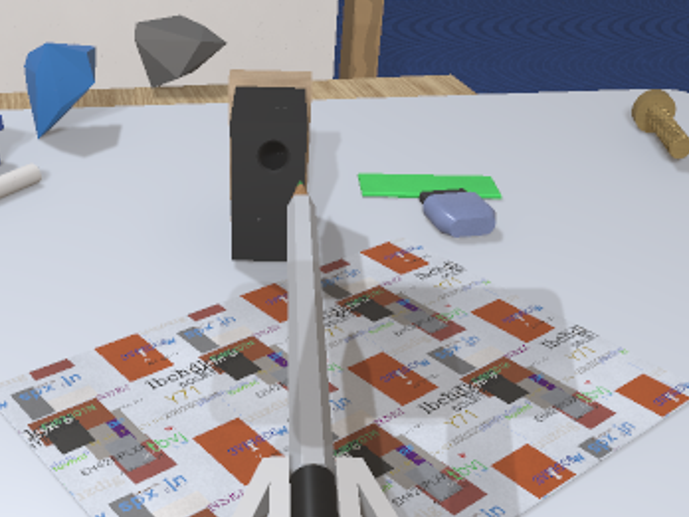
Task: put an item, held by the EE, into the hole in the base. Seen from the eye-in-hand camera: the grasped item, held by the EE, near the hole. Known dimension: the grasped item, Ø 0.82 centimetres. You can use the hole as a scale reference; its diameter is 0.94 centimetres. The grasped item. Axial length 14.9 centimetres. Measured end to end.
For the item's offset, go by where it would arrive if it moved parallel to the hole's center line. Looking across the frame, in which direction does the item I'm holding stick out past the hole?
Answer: To the right.

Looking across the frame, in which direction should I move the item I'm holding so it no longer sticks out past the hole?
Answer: To the left.
